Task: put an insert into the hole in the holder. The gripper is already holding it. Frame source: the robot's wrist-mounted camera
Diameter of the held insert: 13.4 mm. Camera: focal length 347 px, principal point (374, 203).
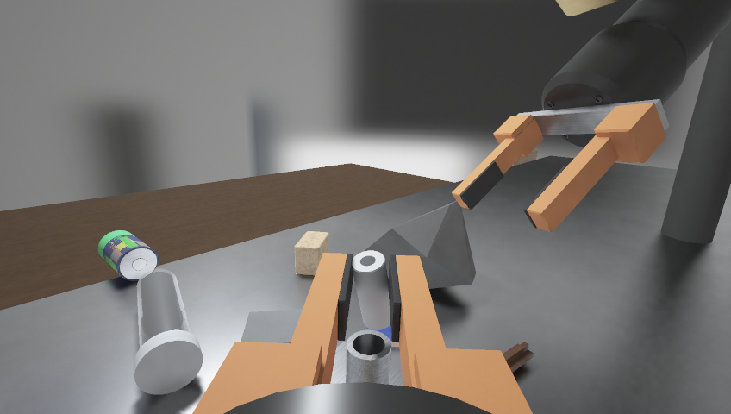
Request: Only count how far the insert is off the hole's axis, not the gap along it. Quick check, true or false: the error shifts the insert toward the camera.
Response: False

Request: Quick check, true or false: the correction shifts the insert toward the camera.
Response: True

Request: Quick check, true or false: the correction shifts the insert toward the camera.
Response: True

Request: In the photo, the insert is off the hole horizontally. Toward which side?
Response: The right side

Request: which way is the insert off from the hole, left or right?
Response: right

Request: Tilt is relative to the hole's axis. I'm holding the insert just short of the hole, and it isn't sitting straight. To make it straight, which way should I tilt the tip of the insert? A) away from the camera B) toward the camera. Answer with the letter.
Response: B

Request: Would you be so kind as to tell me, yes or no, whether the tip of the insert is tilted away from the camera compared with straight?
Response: Yes

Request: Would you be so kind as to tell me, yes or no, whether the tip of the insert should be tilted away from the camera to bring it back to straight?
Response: No

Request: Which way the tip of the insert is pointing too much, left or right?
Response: It points too much to the right.

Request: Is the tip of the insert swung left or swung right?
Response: It's swung right.
